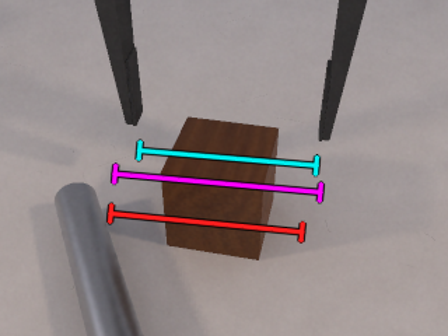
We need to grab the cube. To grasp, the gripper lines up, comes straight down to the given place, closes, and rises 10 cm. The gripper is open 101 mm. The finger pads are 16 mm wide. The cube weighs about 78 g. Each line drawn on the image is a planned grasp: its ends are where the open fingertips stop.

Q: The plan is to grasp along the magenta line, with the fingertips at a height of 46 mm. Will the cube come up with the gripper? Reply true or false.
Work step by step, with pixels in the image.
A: Open fingertips: [114, 173] and [320, 192]
Way in: clear.
The fingers overlap it by 4 mm from their tips.
Width at the pads: 50 mm
Once gripped, the pads press on it head-on.
Weight: about 78 g
Center of mass: [222, 187], 21 mm horizontally from the middle of where it's gripped
The pads can hold that.
Answer: true
